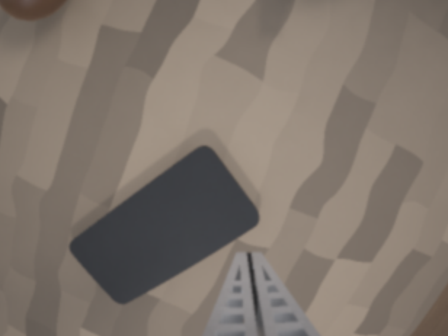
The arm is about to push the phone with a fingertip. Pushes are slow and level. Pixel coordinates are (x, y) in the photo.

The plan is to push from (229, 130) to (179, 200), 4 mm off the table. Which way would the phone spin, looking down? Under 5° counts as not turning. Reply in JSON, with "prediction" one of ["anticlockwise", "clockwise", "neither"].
{"prediction": "neither"}
